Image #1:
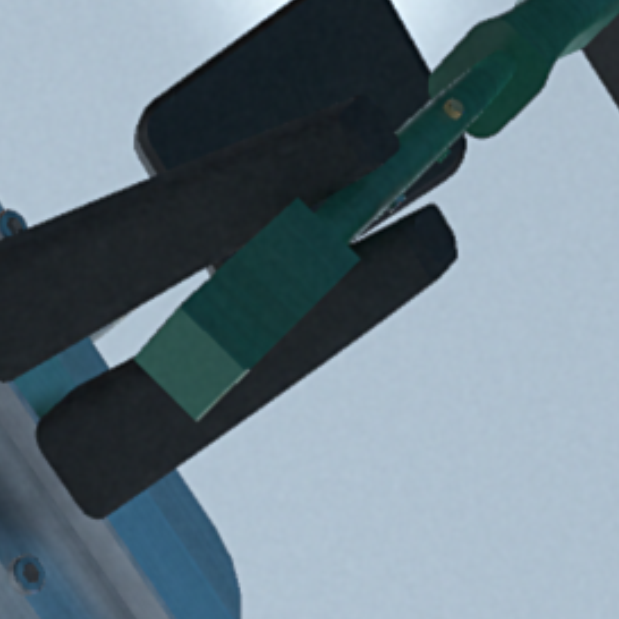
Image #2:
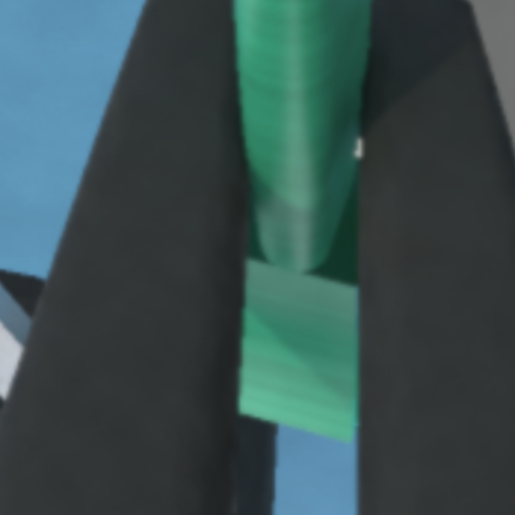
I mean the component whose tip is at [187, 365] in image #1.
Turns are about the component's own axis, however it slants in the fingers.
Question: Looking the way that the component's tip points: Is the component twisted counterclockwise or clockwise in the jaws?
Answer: clockwise
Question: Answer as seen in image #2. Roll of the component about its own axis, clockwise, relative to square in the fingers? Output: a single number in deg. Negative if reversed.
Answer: 16
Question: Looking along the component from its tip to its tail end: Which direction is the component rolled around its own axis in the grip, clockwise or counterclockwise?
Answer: counterclockwise
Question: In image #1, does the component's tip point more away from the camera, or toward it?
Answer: toward
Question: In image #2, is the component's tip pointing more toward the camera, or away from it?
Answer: away
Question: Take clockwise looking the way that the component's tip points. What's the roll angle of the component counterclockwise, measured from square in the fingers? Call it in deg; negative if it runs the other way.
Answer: -16
